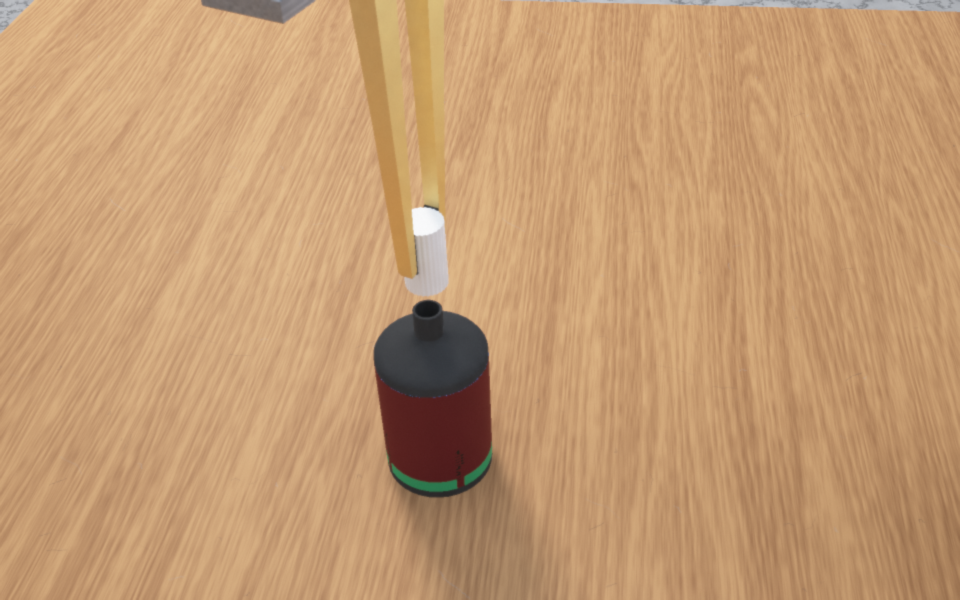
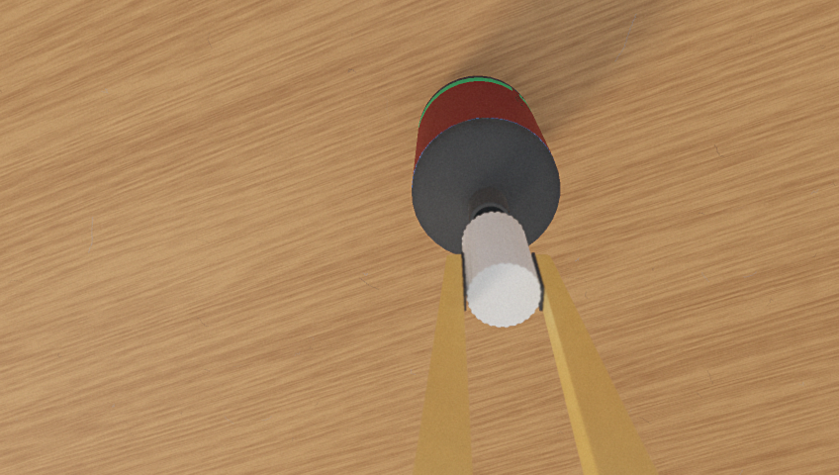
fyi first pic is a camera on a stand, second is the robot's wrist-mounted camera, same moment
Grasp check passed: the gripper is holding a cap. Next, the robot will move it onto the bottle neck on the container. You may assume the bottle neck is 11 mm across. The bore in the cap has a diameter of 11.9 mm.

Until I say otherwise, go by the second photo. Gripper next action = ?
Move the cap 0.8 mm away from the camera. Then guide it straight on.
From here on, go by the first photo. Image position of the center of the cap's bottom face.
(426, 281)
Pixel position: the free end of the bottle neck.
(427, 309)
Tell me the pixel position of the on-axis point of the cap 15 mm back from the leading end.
(423, 248)
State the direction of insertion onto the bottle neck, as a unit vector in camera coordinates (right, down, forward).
[0.03, 0.75, 0.66]
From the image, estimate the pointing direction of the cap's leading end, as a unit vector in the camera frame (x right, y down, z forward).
[0.04, 0.74, 0.67]
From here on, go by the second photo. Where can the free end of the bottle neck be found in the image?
(490, 221)
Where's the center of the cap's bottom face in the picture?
(493, 240)
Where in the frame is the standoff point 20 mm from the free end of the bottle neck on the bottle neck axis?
(495, 255)
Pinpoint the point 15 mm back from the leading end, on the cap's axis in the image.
(498, 269)
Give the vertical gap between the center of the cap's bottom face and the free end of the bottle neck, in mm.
13.3 mm
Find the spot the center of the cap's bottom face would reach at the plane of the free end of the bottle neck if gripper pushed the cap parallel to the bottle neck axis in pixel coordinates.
(490, 219)
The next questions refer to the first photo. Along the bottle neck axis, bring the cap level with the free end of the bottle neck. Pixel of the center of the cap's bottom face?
(429, 309)
